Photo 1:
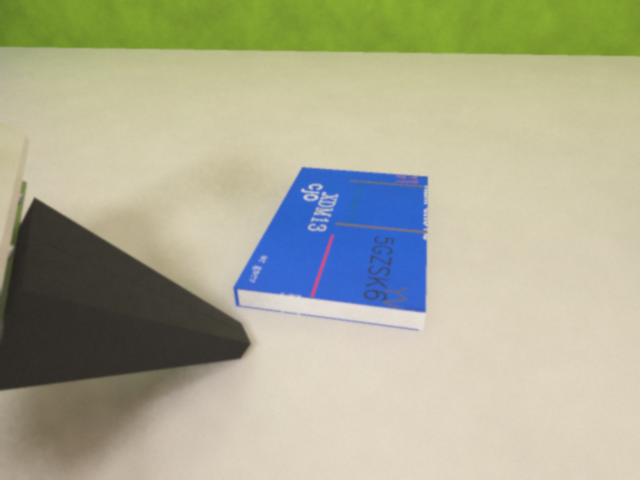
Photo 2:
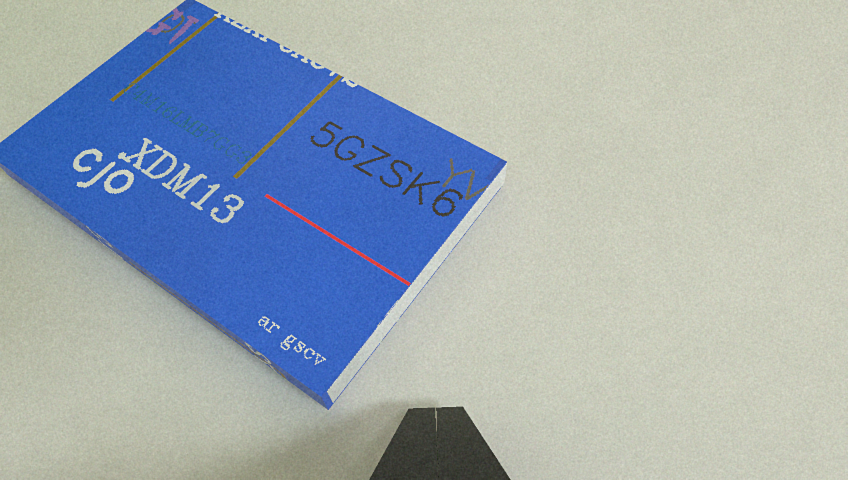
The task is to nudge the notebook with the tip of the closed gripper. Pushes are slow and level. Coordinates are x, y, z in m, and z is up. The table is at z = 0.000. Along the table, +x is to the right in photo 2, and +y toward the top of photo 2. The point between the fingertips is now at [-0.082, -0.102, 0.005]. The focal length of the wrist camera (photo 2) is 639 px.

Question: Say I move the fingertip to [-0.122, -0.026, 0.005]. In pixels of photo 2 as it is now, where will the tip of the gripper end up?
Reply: [311, 185]

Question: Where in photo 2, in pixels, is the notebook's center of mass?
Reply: [247, 168]

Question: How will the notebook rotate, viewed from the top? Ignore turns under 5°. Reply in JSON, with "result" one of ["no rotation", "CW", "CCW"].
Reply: {"result": "CCW"}
